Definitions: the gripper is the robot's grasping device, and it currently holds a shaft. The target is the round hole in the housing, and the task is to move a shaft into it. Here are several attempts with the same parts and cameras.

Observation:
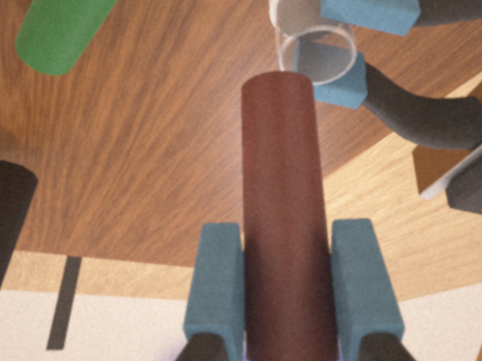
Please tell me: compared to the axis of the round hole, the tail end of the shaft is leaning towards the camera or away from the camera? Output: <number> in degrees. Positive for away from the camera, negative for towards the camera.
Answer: 13
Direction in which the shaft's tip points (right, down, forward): [-0.02, -0.93, 0.36]

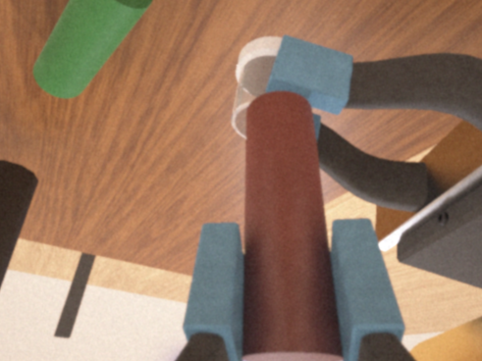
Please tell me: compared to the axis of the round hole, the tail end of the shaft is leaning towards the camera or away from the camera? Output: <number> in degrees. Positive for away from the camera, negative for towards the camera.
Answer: -1
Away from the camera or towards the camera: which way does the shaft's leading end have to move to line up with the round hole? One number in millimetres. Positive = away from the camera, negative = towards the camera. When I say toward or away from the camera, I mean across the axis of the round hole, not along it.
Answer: 10
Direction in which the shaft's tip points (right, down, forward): [0.02, -0.80, 0.59]

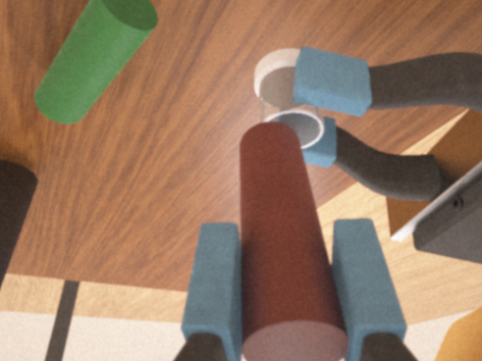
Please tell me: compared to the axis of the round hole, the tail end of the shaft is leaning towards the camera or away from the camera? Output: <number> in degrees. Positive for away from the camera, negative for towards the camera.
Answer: -18
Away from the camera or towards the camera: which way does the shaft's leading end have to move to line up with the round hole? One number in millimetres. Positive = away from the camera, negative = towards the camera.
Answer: 4
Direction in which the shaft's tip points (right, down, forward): [-0.02, -0.58, 0.82]

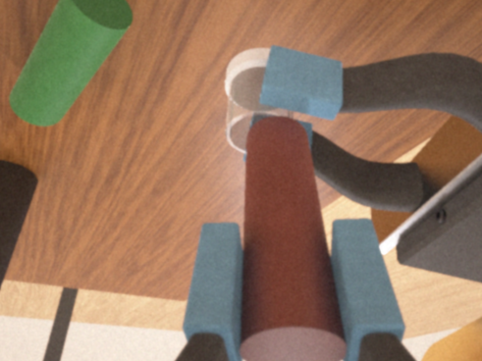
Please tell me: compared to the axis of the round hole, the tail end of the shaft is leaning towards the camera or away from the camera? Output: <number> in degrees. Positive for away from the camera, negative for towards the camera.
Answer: -14
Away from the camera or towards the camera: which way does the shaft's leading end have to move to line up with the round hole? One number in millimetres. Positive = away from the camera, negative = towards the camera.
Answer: 0
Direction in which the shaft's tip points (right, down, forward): [0.03, -0.62, 0.79]

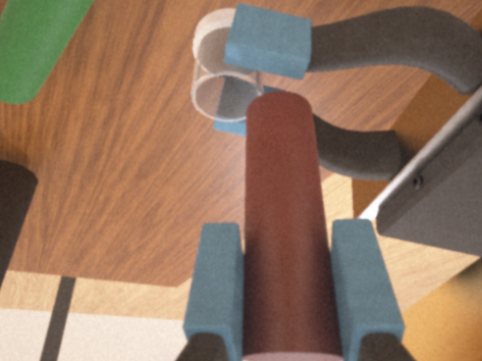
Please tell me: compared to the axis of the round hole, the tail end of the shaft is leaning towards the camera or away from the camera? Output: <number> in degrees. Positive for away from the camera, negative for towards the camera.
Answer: 0
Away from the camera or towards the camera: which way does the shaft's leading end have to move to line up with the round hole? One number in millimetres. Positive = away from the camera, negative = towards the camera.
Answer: 0
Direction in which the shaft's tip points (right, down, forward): [0.02, -0.80, 0.59]

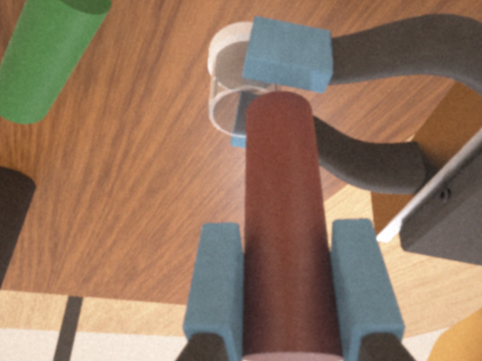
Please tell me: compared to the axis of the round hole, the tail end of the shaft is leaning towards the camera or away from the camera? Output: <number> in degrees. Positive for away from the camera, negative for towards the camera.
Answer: 2
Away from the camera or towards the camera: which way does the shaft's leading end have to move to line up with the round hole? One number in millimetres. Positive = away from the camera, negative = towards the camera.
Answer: 0
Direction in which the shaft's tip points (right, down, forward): [0.02, -0.80, 0.59]
